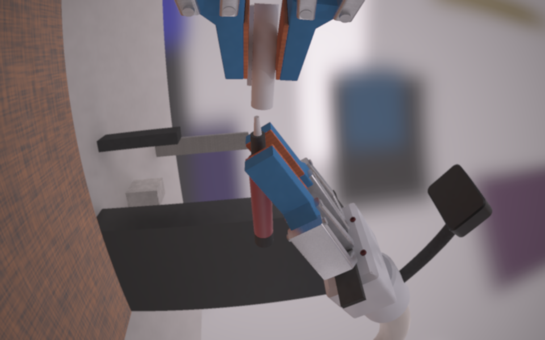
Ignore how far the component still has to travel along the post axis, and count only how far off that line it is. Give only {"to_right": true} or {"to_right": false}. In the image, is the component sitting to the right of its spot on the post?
{"to_right": true}
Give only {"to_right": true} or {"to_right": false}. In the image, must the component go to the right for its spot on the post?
{"to_right": false}
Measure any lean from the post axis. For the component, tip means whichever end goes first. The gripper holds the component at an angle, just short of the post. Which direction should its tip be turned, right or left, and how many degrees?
Right, 5 degrees
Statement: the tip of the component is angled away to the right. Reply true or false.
false
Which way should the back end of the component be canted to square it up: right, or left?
It should be canted left.
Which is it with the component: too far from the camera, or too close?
Too far from the camera, 3.8 mm.
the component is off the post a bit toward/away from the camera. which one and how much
away, 3.8 mm
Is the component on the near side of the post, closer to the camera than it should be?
No
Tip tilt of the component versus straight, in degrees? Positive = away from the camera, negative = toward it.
-4°
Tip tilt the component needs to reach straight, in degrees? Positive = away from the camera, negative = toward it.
+4°
